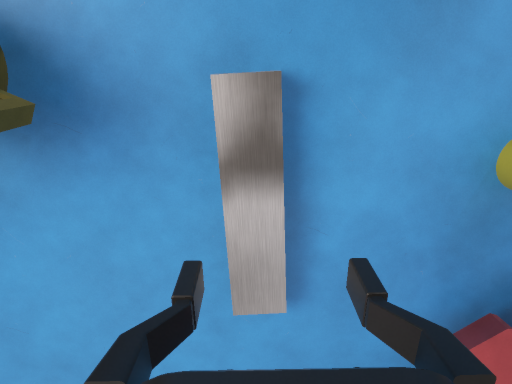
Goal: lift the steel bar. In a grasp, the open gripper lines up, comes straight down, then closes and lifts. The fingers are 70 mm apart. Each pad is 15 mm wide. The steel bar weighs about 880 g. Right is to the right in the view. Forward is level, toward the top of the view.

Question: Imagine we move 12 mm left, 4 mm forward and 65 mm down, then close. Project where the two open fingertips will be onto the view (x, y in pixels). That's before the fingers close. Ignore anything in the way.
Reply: [198, 211] and [303, 210]

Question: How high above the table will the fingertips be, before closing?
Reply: 8 mm

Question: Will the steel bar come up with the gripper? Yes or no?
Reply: Yes

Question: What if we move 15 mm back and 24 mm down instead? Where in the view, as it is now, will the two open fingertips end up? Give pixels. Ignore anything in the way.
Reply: [210, 272] and [332, 270]
